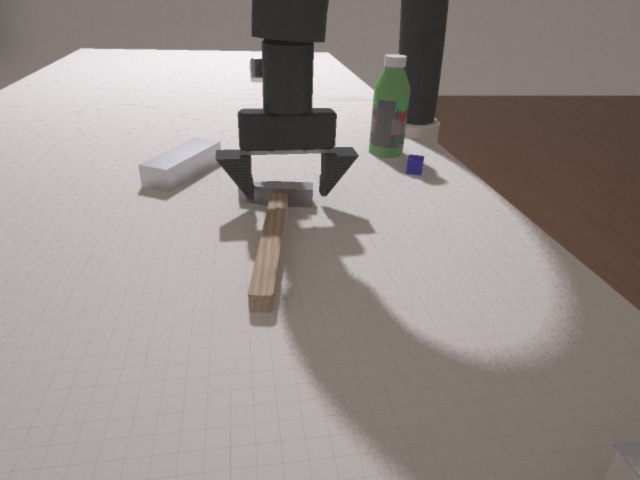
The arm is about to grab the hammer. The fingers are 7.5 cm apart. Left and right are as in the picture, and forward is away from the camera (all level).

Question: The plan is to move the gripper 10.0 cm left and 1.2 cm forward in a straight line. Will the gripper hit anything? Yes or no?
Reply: Yes
